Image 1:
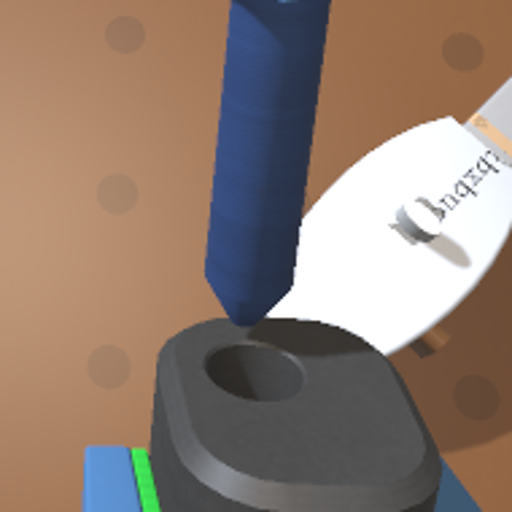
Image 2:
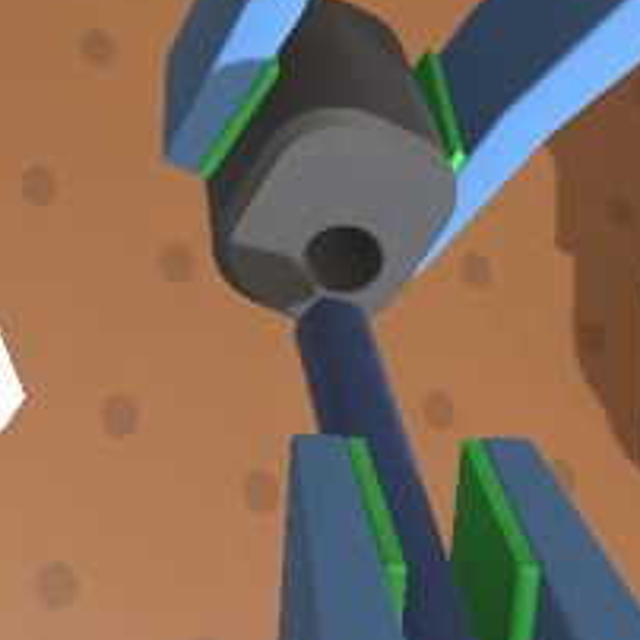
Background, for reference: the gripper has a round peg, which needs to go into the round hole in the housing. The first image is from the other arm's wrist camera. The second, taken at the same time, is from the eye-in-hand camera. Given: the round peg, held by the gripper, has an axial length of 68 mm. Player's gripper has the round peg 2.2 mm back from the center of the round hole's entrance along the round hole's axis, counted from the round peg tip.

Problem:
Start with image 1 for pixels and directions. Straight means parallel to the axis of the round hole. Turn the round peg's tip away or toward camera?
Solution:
toward

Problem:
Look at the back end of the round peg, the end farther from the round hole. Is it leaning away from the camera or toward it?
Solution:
Toward it

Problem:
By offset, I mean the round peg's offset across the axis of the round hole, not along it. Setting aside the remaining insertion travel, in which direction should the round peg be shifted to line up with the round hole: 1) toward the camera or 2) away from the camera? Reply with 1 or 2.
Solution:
1

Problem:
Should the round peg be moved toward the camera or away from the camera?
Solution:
toward the camera
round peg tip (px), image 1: (243, 319)
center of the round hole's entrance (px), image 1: (255, 369)
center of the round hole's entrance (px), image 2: (341, 260)
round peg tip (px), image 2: (325, 306)
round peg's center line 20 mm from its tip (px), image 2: (358, 421)
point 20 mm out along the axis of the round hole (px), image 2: (370, 375)
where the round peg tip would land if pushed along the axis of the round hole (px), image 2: (322, 294)
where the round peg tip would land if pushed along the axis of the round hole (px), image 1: (241, 339)
